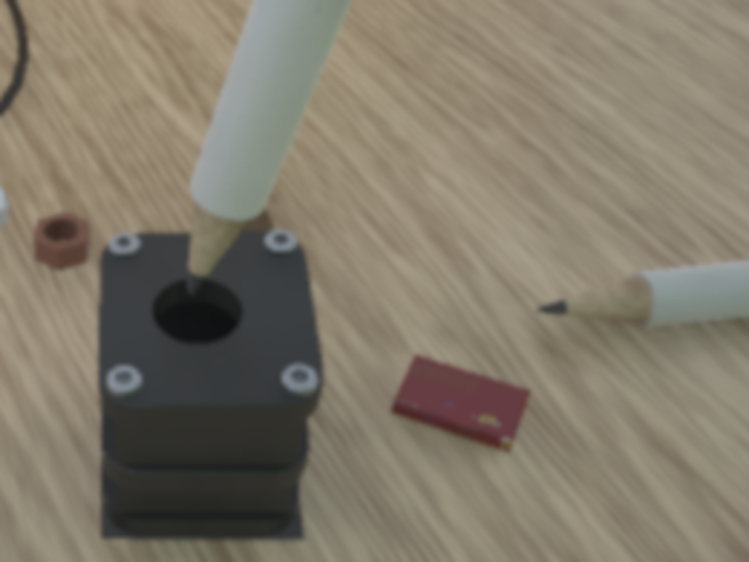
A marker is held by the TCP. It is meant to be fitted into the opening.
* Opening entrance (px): [197, 310]
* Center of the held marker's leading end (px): [190, 290]
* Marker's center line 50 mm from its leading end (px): [266, 91]
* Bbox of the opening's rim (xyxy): [152, 278, 242, 344]
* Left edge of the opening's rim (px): [151, 308]
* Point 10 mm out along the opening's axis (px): [198, 277]
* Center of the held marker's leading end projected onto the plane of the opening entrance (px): [190, 306]
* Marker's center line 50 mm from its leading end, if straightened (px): [200, 92]
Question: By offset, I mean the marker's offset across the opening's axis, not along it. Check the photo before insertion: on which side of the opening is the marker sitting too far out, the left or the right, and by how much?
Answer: The left, 2 mm
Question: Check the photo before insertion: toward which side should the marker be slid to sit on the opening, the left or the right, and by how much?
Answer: The right, 2 mm
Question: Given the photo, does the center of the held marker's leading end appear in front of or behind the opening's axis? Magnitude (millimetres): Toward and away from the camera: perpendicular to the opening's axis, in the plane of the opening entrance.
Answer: Behind, 1 mm
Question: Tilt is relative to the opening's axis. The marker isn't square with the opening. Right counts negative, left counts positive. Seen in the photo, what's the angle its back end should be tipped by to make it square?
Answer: 13°
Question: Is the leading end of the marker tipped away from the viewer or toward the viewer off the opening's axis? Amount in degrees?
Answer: Toward, 3°
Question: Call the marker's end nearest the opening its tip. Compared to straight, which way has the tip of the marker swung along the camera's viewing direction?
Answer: Toward the camera
